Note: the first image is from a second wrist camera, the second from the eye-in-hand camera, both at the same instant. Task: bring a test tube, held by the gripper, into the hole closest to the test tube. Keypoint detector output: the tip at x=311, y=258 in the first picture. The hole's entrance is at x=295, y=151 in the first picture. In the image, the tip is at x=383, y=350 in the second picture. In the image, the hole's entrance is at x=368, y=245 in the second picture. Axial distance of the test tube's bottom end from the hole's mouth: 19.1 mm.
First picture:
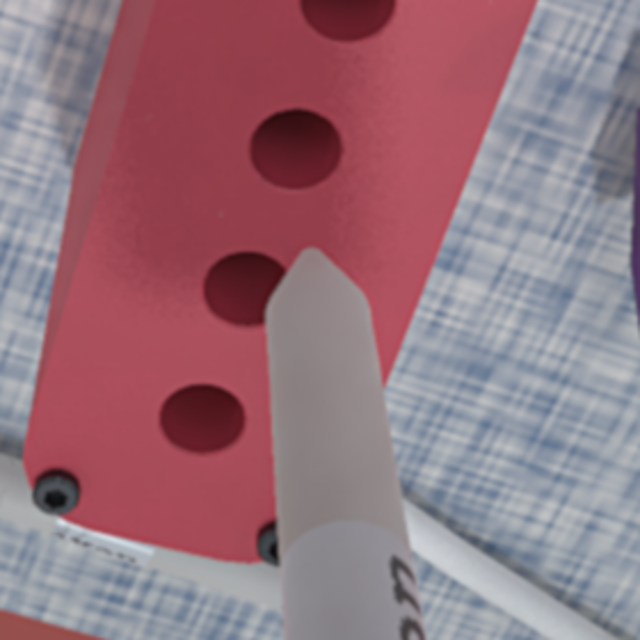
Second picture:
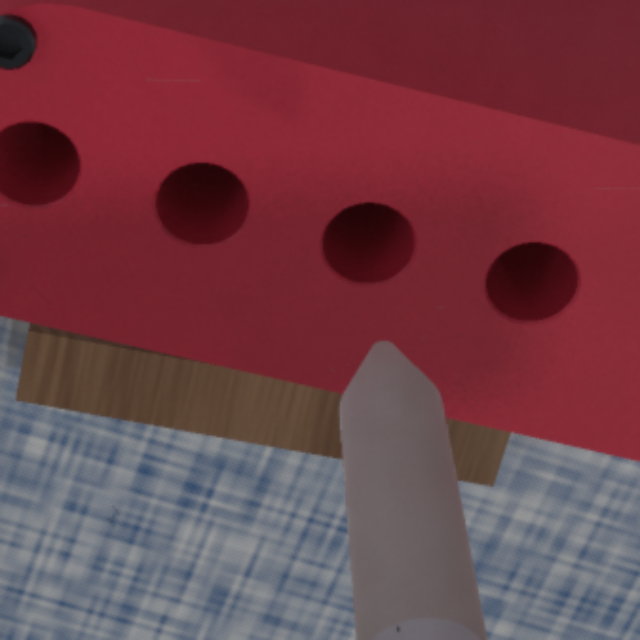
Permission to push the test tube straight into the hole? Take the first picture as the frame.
Yes. It's lined up and straight, so slide it straight in.
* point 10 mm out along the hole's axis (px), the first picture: x=302, y=203
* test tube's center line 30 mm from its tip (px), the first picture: x=340, y=508
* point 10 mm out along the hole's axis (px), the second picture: x=376, y=297
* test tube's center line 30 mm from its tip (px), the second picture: x=416, y=603
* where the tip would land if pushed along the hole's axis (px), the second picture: x=368, y=242
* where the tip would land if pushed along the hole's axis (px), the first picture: x=298, y=151
